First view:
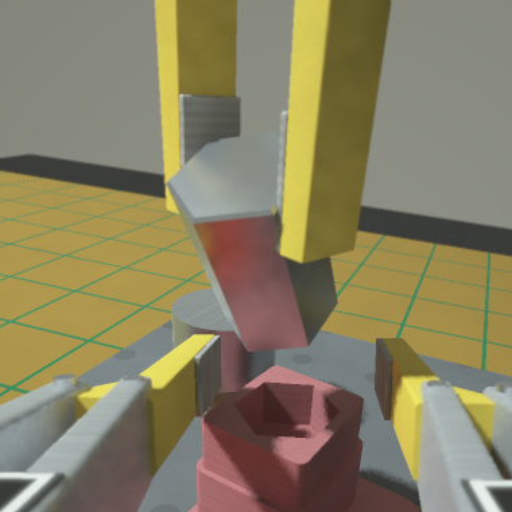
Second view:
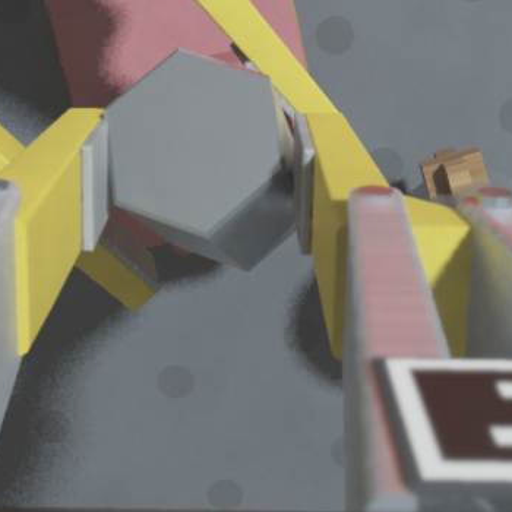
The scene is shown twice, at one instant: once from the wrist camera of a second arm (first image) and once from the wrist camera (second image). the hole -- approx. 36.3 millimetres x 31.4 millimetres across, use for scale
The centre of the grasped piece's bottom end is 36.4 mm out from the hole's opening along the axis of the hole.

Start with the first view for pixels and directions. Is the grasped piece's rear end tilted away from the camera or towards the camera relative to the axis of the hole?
towards
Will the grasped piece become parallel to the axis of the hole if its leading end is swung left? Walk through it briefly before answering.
Leading end at (280, 309)
50 mm back along its center line: (239, 176)
If it were straight, that would be at (290, 140)
The difference has a component of 44.5 px left
At about 3.99 px/mm, that's 44.5 / 3.99 = 11.2 mm
Its rear end leans asin(11.2 / 50) = 13° that way, so its leading end points right
Answer: yes
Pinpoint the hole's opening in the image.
(287, 408)
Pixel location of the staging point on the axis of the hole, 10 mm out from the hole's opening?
(289, 383)
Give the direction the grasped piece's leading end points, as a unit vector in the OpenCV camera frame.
[0.13, 0.61, 0.78]
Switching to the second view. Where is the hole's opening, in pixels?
(227, 165)
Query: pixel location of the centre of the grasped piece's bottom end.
(235, 195)
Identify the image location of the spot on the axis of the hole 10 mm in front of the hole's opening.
(226, 176)
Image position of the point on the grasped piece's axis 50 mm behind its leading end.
(193, 140)
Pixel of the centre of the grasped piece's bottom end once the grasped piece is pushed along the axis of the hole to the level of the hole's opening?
(237, 154)
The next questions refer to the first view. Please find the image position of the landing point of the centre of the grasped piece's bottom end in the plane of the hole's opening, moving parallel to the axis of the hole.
(274, 407)
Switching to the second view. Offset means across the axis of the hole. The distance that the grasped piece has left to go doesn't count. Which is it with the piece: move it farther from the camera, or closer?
Move it farther from the camera, 3.2 mm.
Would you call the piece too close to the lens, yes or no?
Yes
